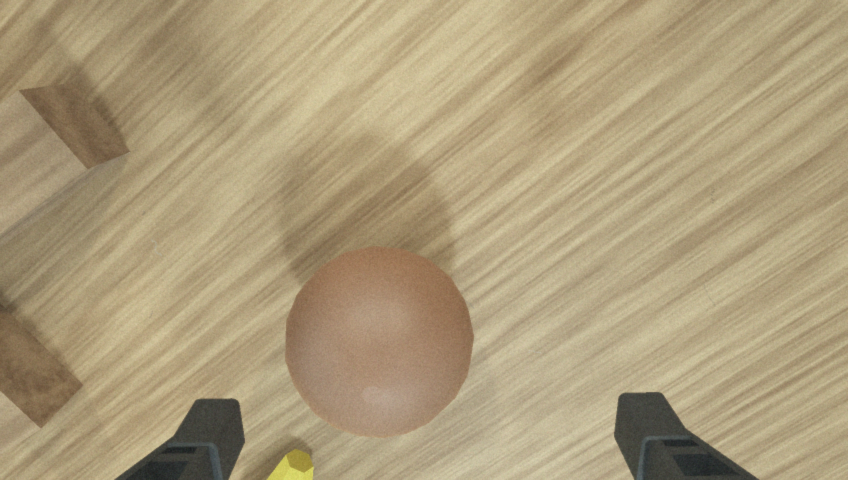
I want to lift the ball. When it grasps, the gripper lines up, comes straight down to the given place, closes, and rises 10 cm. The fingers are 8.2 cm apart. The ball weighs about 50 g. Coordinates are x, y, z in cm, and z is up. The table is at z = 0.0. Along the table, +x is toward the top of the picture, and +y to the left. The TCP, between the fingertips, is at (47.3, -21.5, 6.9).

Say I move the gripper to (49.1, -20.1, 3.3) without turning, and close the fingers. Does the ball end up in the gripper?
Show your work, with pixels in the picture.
Open fingertips: (221, 281) and (525, 277)
Their height above the table: 3.3 cm
Way in: clear.
The fingers overlap it by 1.5 cm from their tips.
They meet a corner or a slope.
That's too steep for friction to hold.
Answer: No

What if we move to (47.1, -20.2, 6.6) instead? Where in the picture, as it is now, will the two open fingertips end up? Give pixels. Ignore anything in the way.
(188, 420) and (549, 415)

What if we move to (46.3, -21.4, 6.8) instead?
(242, 453) and (600, 448)
